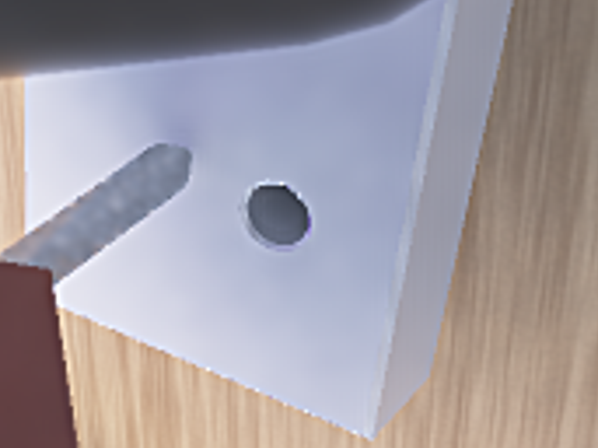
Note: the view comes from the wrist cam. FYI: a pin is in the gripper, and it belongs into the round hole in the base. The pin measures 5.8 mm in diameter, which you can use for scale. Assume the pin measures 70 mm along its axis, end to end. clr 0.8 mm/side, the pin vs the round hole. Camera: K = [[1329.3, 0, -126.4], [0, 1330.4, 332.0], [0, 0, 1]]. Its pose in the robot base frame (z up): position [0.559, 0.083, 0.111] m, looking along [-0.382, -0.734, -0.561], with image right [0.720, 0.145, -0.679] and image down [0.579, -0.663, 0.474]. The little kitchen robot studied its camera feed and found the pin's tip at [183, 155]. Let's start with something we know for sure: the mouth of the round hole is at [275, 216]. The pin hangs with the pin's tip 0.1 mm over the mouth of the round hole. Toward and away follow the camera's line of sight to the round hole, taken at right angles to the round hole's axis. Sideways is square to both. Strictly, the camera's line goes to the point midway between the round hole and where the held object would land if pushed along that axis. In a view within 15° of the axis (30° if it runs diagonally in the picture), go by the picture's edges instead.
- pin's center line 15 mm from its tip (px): [104, 213]
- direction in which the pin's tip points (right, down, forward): [0.68, -0.47, 0.56]
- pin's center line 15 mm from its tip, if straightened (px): [104, 213]
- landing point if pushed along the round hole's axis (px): [184, 154]
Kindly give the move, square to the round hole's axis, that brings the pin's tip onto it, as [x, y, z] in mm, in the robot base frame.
[12.1, -0.3, 0.0]
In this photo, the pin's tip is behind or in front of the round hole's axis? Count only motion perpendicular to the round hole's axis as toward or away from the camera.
behind
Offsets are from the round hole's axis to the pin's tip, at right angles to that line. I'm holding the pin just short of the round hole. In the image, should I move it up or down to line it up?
down
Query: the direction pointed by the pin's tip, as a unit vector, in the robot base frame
[0.00, 0.00, -1.00]
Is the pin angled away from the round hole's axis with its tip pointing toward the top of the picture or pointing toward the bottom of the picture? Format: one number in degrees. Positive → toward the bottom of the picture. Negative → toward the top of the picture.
0
